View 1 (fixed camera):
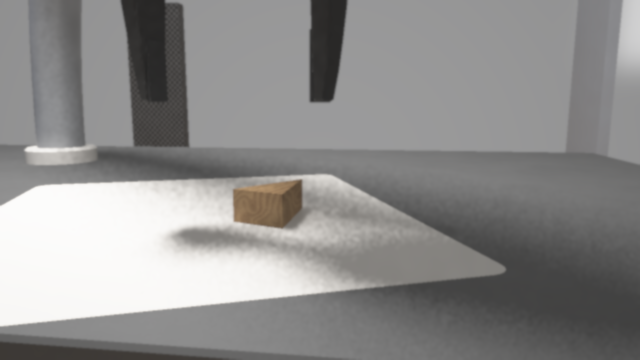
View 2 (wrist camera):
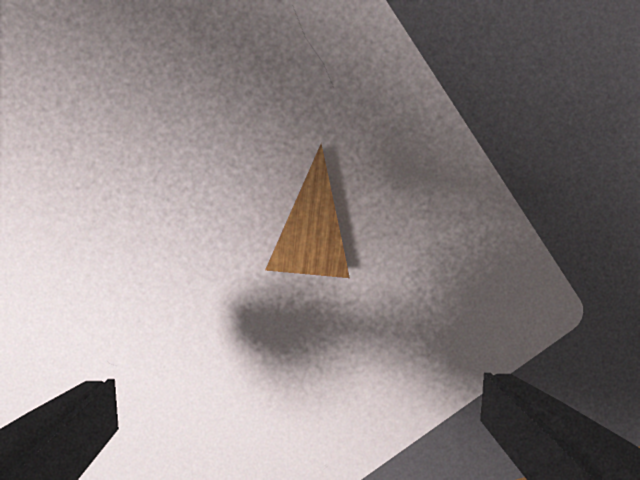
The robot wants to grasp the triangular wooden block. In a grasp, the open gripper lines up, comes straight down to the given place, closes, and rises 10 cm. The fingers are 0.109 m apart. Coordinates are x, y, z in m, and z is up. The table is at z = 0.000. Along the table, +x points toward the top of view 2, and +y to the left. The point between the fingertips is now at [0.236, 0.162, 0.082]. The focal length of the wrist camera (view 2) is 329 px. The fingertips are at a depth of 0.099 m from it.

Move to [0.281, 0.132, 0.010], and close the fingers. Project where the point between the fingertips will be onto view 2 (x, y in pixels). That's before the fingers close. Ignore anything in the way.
[363, 228]

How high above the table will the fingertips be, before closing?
0.010 m

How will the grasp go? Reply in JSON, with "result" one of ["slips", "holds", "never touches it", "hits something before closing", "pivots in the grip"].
{"result": "holds"}
